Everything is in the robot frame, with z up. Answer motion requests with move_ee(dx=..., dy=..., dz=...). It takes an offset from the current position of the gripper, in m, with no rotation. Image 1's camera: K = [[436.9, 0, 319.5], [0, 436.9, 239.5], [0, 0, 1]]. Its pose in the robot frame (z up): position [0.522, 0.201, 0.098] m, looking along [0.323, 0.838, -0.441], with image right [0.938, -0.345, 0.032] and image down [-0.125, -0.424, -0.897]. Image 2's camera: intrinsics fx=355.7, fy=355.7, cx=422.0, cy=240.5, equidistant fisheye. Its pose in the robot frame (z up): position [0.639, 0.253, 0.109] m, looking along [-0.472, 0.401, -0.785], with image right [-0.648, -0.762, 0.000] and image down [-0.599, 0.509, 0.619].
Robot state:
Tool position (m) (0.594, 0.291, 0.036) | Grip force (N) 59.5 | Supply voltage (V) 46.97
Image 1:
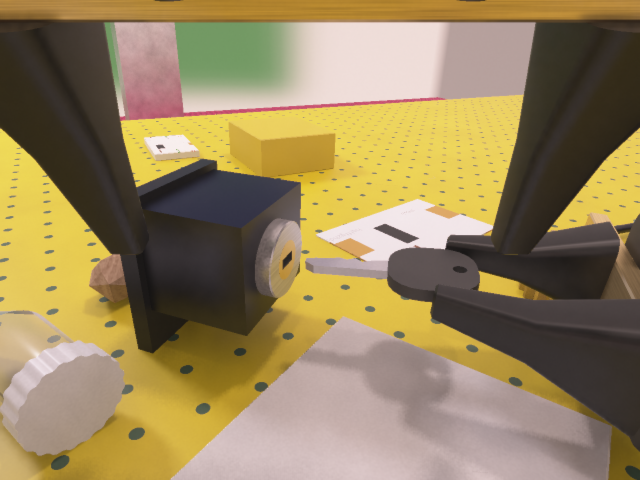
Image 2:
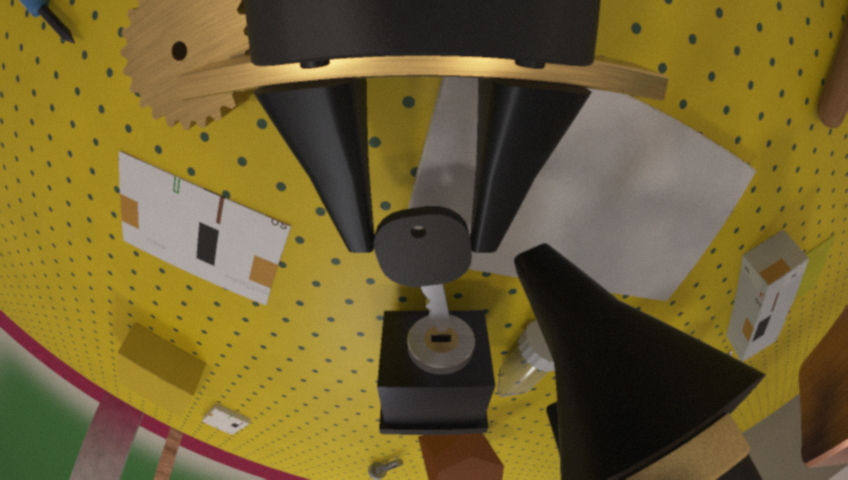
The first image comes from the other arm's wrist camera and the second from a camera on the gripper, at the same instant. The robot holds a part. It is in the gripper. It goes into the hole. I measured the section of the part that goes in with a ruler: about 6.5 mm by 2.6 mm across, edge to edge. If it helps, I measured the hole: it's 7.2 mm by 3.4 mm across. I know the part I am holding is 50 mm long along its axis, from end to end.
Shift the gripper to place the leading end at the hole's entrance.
move_ee(dx=-0.005, dy=0.004, dz=0.000)

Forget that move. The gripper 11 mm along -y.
move_ee(dx=0.000, dy=-0.011, dz=0.000)
